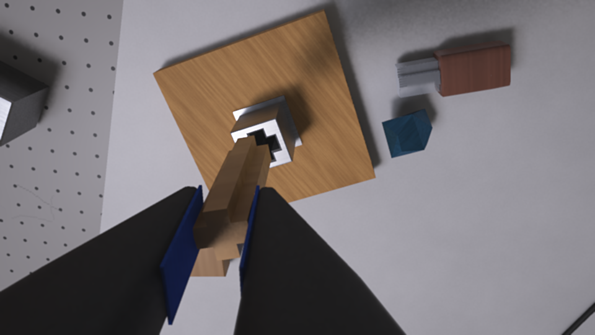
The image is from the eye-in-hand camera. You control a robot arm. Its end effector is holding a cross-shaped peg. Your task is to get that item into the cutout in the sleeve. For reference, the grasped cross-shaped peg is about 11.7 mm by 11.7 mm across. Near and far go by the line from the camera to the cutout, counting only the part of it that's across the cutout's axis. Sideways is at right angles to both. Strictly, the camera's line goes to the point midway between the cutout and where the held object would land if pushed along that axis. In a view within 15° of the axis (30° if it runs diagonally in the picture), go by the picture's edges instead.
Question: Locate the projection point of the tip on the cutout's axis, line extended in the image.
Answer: (250, 179)
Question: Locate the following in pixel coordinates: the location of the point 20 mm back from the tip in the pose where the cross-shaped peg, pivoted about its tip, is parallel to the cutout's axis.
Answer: (238, 185)
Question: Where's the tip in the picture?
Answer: (250, 155)
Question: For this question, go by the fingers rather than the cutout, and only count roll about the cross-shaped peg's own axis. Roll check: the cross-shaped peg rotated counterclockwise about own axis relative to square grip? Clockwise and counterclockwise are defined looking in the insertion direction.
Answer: Yes
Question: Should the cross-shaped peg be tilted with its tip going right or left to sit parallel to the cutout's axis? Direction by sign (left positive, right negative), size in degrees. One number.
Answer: -1
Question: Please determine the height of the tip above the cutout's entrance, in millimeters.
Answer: 26.0
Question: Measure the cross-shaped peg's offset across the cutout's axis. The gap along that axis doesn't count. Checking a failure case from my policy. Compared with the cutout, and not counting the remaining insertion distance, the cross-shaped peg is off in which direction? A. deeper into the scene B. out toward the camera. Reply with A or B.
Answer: B
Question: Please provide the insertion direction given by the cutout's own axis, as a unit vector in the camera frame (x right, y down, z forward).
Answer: [0.05, -0.41, 0.91]
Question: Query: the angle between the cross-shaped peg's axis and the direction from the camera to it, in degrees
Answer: 23
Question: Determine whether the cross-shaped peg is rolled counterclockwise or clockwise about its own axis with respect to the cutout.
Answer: Clockwise
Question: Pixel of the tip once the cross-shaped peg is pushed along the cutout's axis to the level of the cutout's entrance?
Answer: (261, 126)
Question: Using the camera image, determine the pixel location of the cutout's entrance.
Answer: (261, 147)
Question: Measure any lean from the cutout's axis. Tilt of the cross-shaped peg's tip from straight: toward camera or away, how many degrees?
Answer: Away, 2°
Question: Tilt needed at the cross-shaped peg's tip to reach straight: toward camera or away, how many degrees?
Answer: Toward, 2°
